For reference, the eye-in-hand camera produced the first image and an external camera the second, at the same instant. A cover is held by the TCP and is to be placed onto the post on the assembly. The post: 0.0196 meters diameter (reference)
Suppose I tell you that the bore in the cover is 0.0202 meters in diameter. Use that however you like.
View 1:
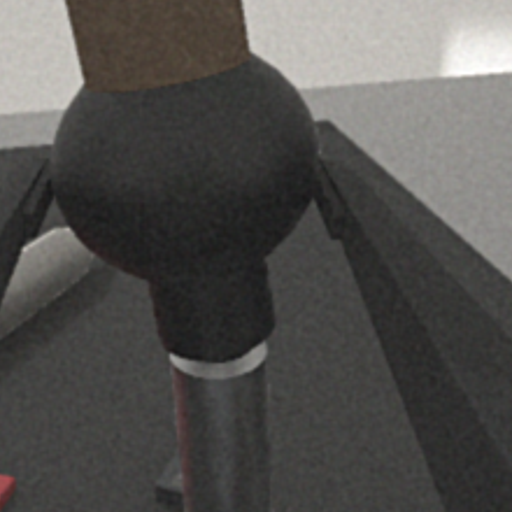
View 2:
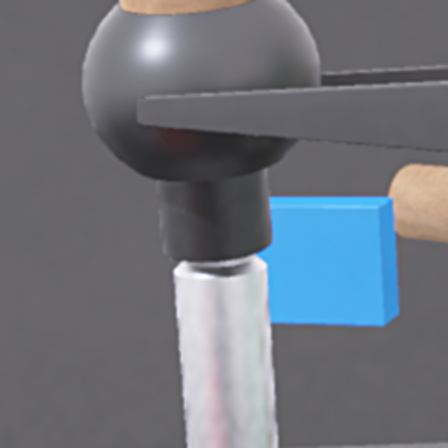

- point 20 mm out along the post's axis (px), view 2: (212, 165)
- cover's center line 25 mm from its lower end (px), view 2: (206, 130)
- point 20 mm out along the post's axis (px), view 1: (211, 250)
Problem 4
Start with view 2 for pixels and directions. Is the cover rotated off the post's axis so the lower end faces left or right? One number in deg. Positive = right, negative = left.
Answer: 2
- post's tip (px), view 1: (217, 340)
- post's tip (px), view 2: (219, 259)
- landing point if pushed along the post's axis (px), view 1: (218, 340)
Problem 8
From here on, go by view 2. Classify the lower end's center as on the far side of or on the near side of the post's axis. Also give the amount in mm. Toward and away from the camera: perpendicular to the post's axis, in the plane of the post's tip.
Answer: 0.2 mm to the far side
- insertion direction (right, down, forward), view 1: [0.07, 0.95, 0.32]
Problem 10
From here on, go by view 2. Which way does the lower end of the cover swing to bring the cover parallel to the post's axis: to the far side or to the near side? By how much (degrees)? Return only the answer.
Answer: 6° to the near side
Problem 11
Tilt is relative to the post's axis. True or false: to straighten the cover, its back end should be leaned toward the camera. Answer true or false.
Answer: false
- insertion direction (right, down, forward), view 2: [0.07, 0.96, 0.28]
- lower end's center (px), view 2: (218, 245)
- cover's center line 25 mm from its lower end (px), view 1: (195, 213)
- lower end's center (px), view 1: (217, 327)
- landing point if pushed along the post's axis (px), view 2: (219, 259)
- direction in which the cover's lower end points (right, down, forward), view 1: [0.18, 0.93, 0.31]
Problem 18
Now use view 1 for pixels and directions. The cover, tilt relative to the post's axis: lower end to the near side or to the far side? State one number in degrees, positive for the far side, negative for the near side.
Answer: 0
